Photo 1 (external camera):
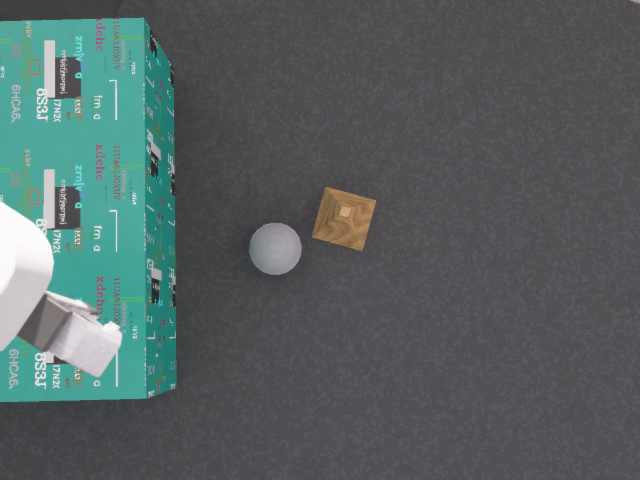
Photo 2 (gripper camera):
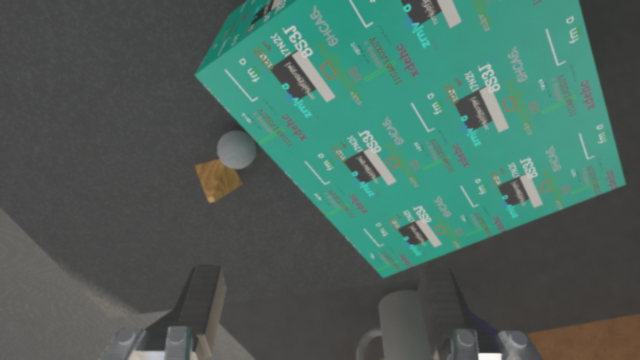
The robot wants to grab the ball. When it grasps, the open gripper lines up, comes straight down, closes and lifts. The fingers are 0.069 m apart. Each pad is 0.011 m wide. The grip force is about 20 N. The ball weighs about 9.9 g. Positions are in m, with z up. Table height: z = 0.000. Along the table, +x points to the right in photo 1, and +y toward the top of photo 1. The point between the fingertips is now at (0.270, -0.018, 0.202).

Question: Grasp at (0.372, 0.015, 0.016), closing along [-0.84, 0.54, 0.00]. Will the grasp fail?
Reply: No
